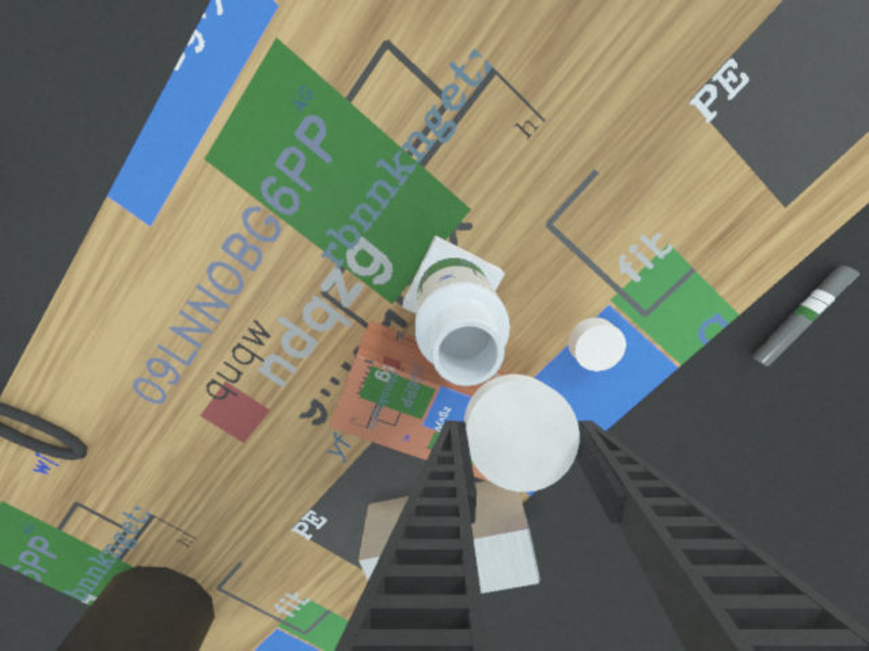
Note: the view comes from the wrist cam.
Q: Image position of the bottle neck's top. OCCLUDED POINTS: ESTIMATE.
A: [468, 354]
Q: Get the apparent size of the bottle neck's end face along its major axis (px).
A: 70
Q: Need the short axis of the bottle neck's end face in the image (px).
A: 63
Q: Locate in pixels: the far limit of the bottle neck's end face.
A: [477, 383]
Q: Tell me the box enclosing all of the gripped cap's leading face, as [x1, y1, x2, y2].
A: [464, 374, 564, 473]
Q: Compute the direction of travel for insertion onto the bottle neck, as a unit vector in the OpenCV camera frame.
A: [0.00, -0.34, 0.94]
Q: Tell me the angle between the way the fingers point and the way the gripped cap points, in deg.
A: 21
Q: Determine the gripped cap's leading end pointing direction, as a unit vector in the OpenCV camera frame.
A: [0.05, 0.01, 1.00]
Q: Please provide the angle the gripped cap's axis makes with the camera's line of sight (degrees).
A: 16
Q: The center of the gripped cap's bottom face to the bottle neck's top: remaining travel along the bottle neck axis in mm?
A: 25.9 mm
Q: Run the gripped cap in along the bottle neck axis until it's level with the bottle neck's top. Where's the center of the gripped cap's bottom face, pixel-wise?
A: [497, 378]
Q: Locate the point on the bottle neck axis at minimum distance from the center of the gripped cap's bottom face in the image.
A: [477, 394]
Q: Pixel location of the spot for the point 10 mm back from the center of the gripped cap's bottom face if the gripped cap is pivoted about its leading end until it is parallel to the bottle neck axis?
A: [522, 447]
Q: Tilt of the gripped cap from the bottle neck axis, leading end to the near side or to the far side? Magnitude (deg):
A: 20° to the far side
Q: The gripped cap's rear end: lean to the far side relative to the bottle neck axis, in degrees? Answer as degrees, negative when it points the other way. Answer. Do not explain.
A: -20
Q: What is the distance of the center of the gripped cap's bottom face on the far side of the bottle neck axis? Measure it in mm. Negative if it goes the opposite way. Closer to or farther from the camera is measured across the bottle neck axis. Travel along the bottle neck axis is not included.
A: 11.5
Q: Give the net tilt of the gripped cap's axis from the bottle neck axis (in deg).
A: 21
